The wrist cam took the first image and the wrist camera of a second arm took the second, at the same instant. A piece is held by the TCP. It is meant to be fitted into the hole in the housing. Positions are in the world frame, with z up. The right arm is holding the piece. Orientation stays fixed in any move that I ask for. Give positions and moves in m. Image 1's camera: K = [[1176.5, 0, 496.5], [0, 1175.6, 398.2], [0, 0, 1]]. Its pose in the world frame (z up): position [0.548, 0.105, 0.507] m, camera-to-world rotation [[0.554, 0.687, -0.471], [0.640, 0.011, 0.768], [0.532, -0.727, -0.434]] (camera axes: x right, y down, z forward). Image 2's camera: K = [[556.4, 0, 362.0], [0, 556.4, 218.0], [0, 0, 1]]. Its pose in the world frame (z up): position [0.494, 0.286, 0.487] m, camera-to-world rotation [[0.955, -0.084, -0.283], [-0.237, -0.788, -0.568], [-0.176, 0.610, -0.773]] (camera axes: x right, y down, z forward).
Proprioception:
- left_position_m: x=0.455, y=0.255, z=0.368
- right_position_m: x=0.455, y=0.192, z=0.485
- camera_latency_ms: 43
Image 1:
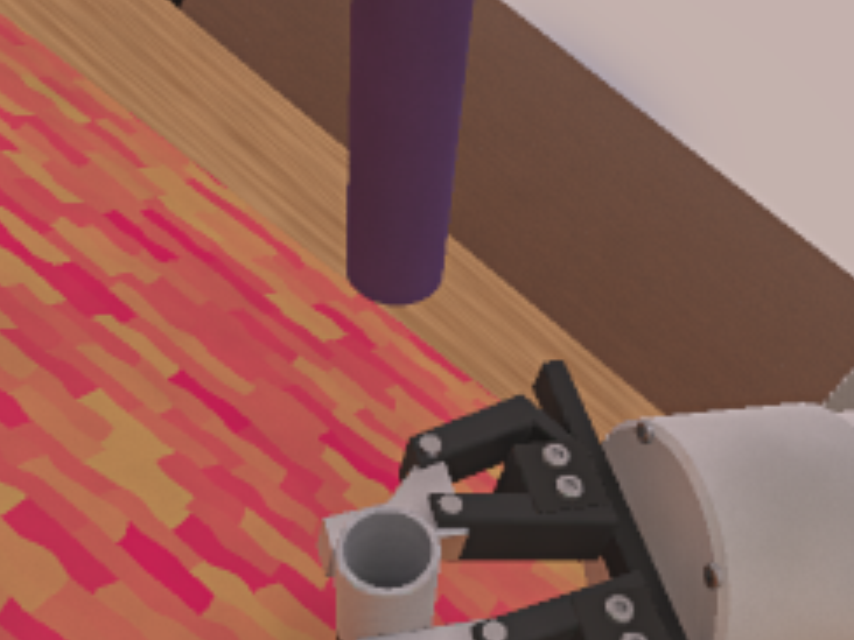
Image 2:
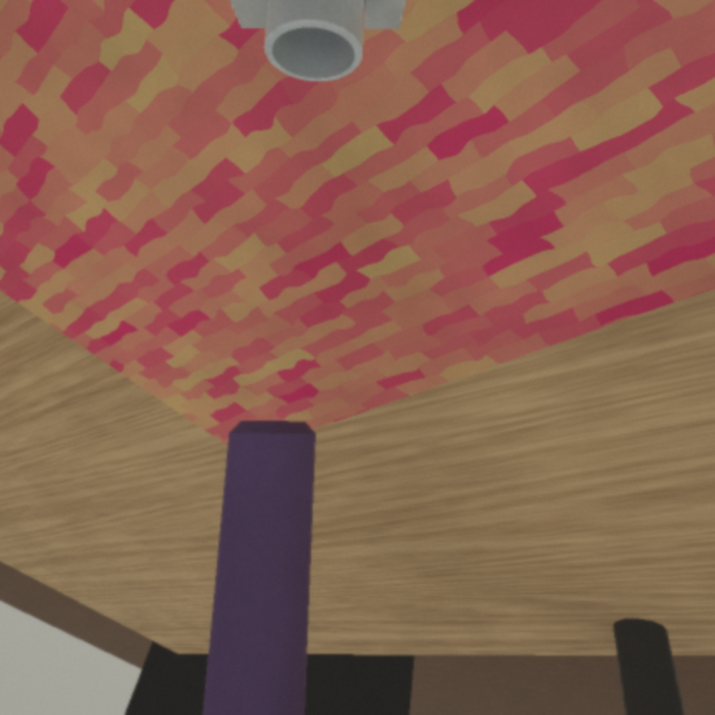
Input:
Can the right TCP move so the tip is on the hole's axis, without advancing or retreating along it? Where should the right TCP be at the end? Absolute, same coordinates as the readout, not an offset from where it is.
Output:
x=0.458, y=0.191, z=0.485

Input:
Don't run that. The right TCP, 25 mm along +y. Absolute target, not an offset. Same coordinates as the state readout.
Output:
x=0.455, y=0.217, z=0.485

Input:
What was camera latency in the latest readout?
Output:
43 ms
